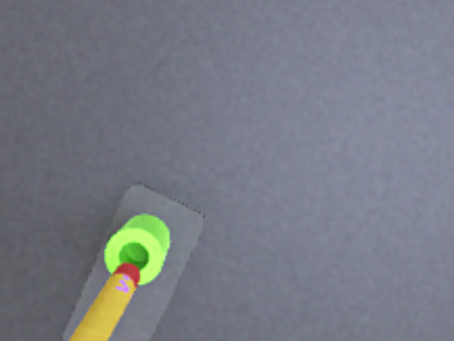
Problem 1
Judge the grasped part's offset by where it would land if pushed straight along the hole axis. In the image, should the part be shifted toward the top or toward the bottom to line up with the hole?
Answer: Toward the top
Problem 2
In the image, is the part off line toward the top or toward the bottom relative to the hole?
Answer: Toward the bottom
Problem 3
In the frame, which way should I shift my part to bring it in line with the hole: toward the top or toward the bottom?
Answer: top
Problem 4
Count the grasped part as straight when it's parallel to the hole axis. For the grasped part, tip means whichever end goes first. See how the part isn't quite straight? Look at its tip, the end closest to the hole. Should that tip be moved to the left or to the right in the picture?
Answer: Left
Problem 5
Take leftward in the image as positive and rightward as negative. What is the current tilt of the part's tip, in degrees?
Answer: -9°
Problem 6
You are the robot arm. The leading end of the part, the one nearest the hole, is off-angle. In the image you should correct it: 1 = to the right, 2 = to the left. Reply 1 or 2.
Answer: 2
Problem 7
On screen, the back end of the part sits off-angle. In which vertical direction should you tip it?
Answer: Up
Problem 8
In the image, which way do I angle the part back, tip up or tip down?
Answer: Tip down
